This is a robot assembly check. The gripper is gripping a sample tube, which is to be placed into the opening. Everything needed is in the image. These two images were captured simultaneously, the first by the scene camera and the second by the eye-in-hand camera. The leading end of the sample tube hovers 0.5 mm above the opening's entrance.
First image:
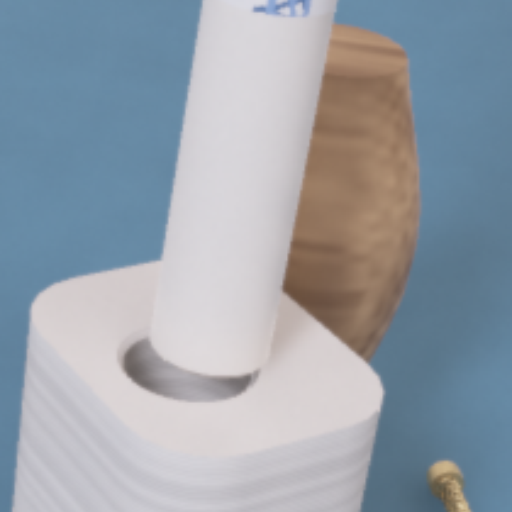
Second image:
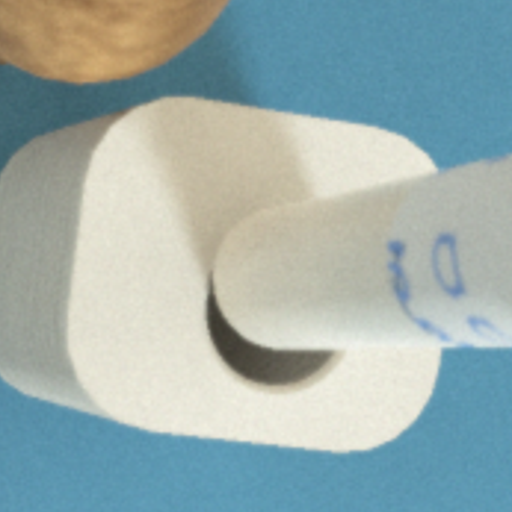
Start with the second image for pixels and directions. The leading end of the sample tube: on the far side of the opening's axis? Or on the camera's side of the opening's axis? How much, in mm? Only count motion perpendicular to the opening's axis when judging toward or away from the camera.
camera's side, 1 mm
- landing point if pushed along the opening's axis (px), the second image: [276, 278]
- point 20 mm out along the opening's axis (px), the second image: [341, 315]
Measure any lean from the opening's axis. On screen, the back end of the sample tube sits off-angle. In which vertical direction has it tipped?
Up
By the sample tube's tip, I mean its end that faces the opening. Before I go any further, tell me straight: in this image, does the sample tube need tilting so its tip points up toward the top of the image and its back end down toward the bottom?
Yes
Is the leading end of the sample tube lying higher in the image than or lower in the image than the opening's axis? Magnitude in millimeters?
higher, 4 mm
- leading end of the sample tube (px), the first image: [208, 350]
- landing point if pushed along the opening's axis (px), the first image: [207, 353]
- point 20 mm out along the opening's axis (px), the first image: [205, 240]
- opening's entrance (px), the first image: [188, 361]
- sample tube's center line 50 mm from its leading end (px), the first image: [264, 26]
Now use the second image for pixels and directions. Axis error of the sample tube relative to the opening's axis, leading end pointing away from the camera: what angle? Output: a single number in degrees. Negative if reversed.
1
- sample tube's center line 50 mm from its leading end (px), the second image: [450, 258]
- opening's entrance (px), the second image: [279, 311]
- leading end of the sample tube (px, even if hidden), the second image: [277, 278]
